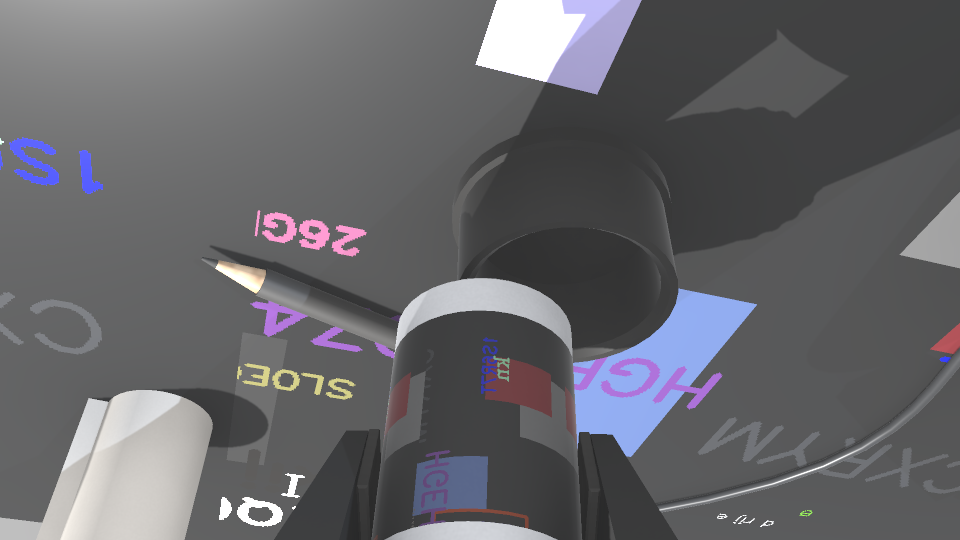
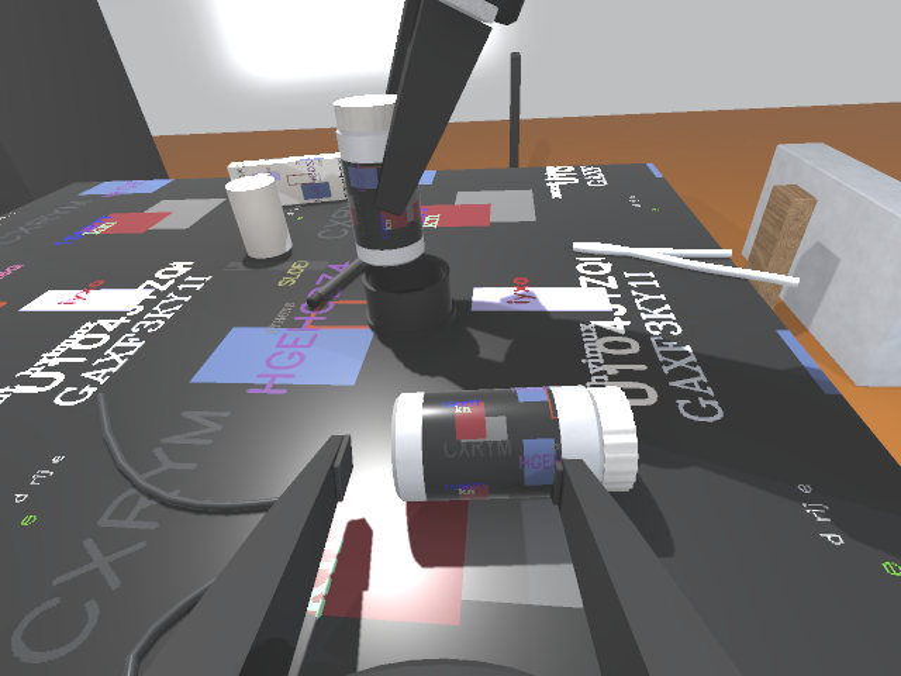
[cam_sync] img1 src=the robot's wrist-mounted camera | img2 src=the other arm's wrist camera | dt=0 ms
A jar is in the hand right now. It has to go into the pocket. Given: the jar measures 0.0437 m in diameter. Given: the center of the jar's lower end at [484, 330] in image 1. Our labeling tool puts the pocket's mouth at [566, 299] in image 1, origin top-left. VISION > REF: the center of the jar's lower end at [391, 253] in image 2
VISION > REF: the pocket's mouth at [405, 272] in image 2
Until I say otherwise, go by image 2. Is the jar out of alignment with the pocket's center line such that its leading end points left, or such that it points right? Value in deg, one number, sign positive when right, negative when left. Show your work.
Leading end at [391, 253]
50 mm back along its center line: [381, 175]
If it were straight, that would be at [380, 175]
The difference has a component of 1.0 px right
At about 1.69 px/mm, that's 1.0 / 1.69 = 0.6 mm
Its back end leans asin(0.6 / 50) = 1° that way, so its leading end points left
Answer: -1
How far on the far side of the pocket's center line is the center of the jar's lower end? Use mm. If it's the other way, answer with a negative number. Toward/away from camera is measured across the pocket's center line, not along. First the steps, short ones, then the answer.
Image 2: leading end at [391, 253], pocket at [405, 272]
Image 1: leading end at [484, 330], pocket at [566, 299]
Let g be the gap along the axis, d the offset away from image 2's camera, and s the offset to the right in image 2
s ≈ -7.4 mm
In image 2 it looks 13.6 mm out along the axis: 0.89 g + 0.46 d + 0.01 s = 13.6
In image 1 it looks -21.2 mm across the axis (right is positive): -0.99 d + 0.15 s = -21.2
Solving: g = 4.9 mm, d = 20.3 mm
Answer: 20.3
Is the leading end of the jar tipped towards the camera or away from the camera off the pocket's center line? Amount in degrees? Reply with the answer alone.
1 degree towards
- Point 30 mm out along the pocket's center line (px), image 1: [573, 400]
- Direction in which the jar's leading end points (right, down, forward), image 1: [0.03, -0.74, 0.67]
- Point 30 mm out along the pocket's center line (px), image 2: [400, 227]
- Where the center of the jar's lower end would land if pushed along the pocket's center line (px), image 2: [392, 259]
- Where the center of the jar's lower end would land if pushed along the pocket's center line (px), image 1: [484, 315]
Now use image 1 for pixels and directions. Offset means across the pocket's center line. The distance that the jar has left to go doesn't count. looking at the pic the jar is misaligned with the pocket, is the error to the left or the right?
to the left
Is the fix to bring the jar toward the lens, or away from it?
Toward the lens, 5.6 mm.
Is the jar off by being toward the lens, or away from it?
Away from the lens, 5.6 mm.
